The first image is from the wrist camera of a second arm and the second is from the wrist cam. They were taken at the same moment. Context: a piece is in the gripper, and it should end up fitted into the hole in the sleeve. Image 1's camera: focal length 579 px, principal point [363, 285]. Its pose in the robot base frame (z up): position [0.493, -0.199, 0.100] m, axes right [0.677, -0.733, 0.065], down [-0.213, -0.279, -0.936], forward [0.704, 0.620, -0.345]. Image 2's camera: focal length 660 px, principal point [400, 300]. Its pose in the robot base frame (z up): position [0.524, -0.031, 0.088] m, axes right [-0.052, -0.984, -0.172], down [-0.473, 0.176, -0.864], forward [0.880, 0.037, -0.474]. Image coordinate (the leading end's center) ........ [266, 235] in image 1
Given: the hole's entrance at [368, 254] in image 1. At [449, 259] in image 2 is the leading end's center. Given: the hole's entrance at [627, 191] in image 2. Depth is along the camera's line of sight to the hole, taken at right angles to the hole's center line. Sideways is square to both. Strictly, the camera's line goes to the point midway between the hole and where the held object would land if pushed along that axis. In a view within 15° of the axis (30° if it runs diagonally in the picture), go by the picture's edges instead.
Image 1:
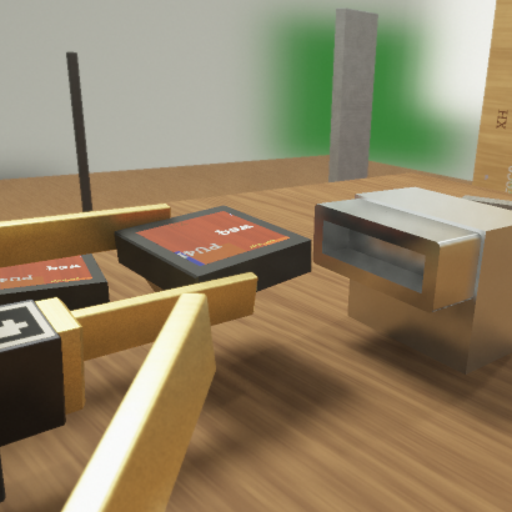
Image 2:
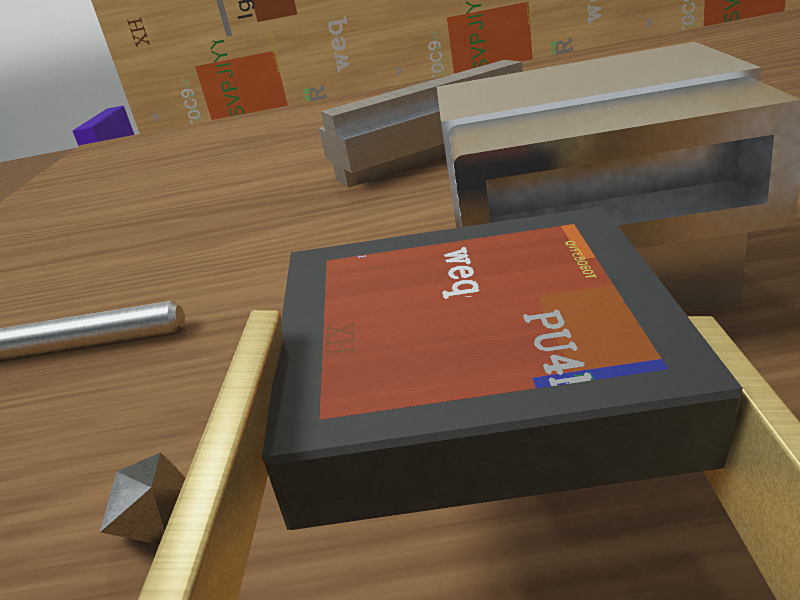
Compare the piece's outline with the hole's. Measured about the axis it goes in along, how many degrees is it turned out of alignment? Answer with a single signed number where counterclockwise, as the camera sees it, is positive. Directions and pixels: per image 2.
-2.5 degrees
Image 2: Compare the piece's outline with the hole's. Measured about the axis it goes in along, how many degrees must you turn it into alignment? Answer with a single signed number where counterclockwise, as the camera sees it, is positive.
+2.5 degrees
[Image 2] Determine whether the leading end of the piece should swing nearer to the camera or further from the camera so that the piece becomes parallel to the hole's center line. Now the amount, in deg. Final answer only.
6.0 degrees further
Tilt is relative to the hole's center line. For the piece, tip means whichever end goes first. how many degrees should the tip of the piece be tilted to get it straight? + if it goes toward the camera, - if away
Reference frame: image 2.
-6.0°
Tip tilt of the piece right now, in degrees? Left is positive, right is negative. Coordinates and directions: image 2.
+2.9°
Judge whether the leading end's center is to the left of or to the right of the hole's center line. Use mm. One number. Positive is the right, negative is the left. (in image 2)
-32.2
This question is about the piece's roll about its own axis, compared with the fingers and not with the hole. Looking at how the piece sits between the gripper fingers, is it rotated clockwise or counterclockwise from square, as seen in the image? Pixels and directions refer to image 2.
Counterclockwise
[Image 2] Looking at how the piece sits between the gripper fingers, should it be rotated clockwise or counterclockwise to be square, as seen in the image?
Clockwise
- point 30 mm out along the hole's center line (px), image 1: [300, 268]
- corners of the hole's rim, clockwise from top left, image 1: [323, 220], [425, 255], [421, 293], [321, 253]
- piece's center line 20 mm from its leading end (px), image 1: [220, 249]
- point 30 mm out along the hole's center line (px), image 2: [684, 261]
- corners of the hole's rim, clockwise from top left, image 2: [485, 180], [774, 134], [767, 203], [493, 243]
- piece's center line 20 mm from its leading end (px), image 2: [468, 330]
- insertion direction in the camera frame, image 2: [0.02, -0.48, 0.87]
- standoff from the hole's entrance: 19.7 mm
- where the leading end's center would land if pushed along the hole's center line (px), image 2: [444, 214]
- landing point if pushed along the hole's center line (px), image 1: [309, 229]
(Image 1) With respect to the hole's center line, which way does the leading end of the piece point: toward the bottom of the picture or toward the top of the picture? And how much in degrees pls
6.2 degrees up
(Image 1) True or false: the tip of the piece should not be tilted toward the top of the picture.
True
